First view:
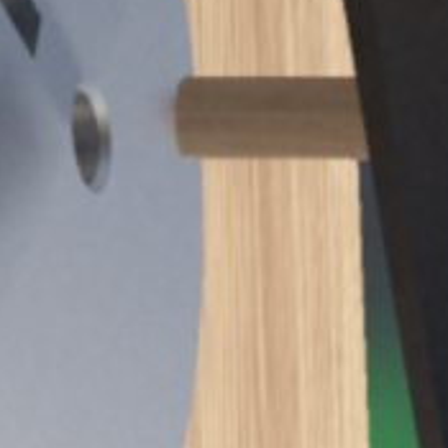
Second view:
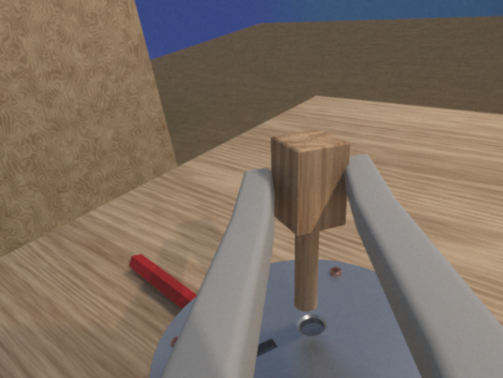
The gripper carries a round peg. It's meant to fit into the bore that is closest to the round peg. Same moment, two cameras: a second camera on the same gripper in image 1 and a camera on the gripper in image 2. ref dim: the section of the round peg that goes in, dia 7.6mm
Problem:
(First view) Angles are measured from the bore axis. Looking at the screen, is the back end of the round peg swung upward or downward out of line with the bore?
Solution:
downward

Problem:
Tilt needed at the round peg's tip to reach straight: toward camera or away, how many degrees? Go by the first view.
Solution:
Away, 8°

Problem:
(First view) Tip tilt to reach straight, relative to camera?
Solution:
8° away from the camera.

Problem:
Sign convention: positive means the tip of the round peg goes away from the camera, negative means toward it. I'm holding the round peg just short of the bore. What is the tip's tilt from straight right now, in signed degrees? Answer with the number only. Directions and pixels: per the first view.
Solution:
-8

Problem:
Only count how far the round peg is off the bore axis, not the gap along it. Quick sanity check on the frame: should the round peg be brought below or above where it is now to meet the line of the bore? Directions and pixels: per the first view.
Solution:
Below
